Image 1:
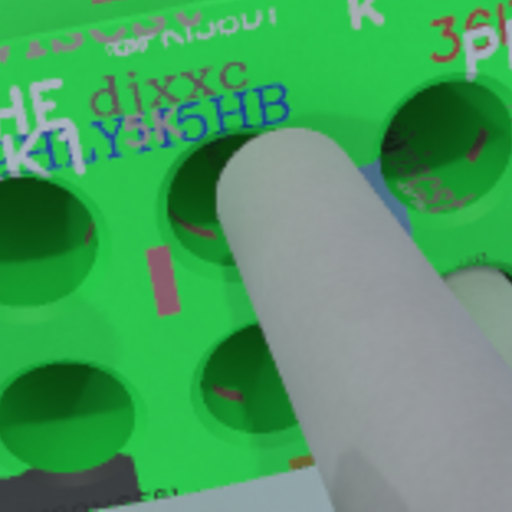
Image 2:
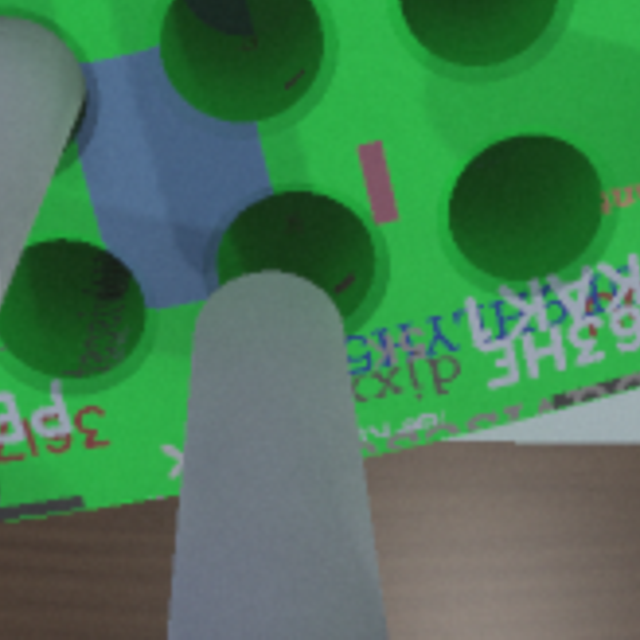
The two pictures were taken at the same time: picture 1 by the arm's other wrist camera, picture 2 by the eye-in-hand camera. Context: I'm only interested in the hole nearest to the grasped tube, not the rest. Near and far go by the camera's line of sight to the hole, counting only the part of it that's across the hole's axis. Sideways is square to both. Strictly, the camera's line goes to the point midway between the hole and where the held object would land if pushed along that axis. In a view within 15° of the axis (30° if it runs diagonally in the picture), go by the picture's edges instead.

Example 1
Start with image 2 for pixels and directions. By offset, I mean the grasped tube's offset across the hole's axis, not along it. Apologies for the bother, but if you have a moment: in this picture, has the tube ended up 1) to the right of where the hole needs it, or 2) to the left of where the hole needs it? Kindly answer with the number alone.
2
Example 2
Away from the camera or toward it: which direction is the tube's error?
Away from the camera.
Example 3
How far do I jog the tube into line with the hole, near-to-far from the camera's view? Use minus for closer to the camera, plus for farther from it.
-5 mm
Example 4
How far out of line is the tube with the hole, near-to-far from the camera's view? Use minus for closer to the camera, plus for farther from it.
+5 mm
